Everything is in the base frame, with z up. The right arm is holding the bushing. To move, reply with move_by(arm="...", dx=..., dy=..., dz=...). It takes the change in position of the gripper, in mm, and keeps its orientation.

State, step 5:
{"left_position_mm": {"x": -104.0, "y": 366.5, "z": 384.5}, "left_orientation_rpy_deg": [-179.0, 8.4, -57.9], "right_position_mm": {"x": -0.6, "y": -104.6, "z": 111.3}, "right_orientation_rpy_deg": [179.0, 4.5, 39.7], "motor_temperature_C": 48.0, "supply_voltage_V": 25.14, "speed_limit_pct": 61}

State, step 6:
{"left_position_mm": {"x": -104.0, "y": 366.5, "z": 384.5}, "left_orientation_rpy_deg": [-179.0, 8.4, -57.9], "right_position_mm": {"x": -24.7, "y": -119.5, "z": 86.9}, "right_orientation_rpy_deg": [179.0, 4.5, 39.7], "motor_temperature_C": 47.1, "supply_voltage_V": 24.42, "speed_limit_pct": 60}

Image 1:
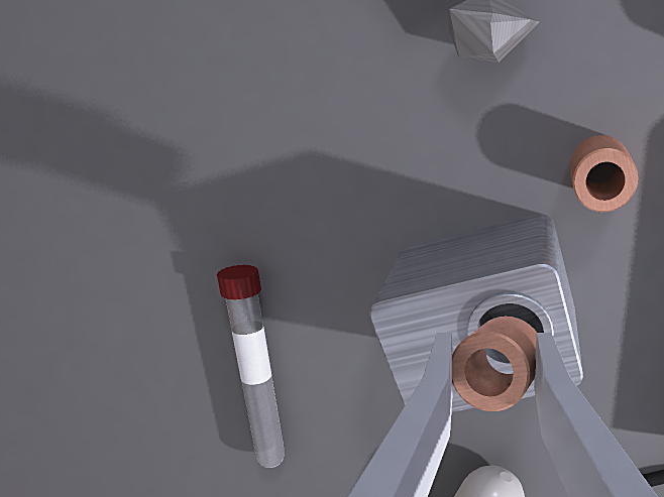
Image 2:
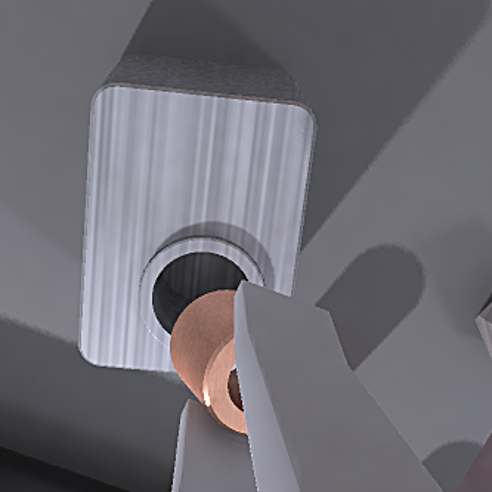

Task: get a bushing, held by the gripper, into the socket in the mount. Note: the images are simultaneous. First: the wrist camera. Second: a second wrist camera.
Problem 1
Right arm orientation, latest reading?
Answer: [179.0, 4.5, 39.7]
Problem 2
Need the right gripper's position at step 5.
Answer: {"x": -0.6, "y": -104.6, "z": 111.3}
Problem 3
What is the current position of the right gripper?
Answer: {"x": -24.7, "y": -119.5, "z": 86.9}
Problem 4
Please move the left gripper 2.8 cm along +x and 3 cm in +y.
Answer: move_by(arm="left", dx=28.0, dy=30.0, dz=0.0)
